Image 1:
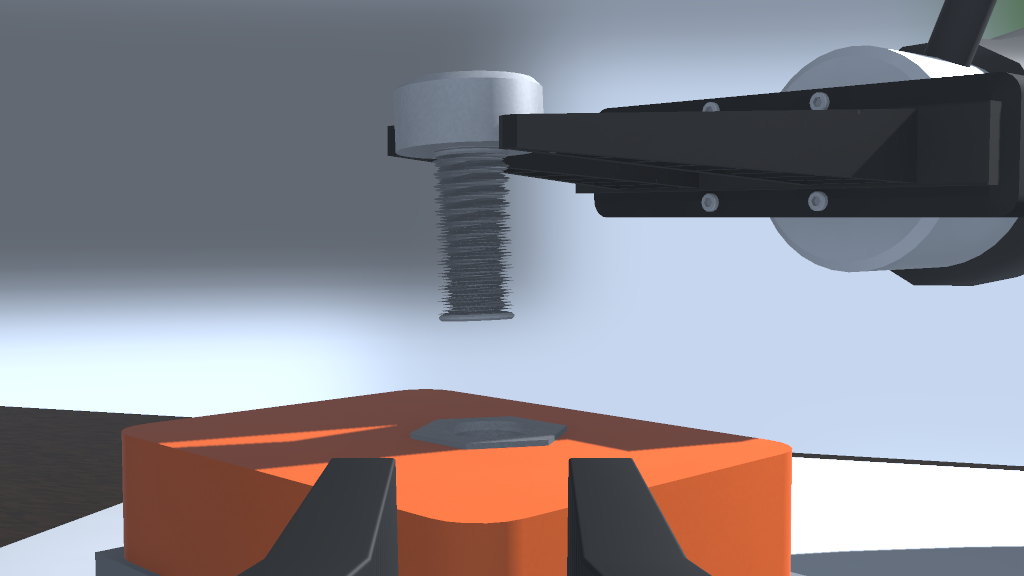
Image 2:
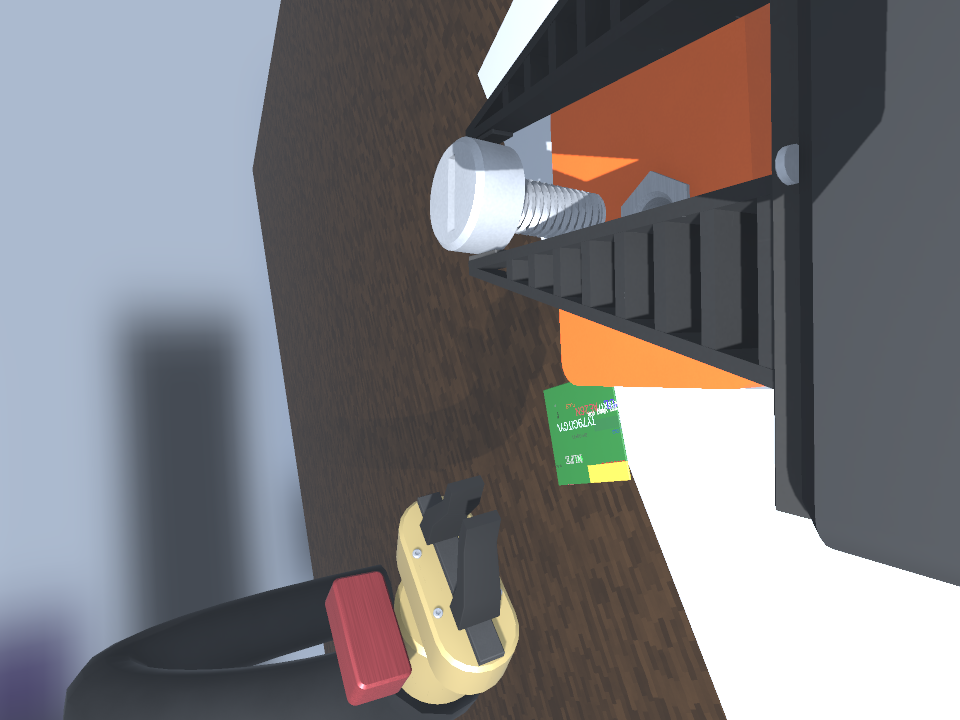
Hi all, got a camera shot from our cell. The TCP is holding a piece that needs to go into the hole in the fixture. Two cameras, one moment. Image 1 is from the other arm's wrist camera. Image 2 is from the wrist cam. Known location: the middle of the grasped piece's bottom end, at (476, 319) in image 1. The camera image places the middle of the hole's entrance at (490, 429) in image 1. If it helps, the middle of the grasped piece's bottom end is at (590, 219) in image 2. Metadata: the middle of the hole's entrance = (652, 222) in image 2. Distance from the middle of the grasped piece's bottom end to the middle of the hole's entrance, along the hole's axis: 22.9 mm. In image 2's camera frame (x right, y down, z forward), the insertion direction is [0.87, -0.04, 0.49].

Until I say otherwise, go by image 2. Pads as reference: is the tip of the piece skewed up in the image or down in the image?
down
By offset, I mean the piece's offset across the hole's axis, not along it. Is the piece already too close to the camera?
No
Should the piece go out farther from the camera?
No
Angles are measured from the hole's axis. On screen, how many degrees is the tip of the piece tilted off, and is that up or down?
4°, down
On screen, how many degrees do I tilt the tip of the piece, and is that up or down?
4°, up
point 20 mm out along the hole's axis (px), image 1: (490, 332)
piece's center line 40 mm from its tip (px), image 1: (469, 124)
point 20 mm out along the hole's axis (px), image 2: (605, 217)
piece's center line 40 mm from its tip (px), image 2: (478, 198)
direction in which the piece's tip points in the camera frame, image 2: [0.87, 0.03, 0.50]
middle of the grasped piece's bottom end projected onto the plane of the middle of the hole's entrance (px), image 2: (644, 224)
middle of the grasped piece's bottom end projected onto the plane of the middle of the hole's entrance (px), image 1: (477, 431)
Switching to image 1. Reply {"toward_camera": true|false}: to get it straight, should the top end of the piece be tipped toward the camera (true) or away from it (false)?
{"toward_camera": true}
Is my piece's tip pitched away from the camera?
No.
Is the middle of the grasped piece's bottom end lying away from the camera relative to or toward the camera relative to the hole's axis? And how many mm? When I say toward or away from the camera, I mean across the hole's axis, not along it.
toward, 2.3 mm
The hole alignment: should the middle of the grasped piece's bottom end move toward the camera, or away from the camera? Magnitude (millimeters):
away, 2.3 mm
